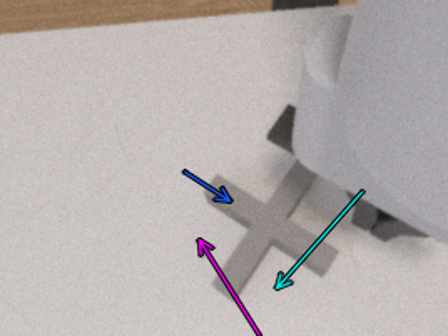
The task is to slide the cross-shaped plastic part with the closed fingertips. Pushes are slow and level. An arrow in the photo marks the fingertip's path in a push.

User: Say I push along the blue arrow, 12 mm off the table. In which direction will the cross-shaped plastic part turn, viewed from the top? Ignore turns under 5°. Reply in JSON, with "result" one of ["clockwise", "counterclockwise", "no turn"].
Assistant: {"result": "no turn"}
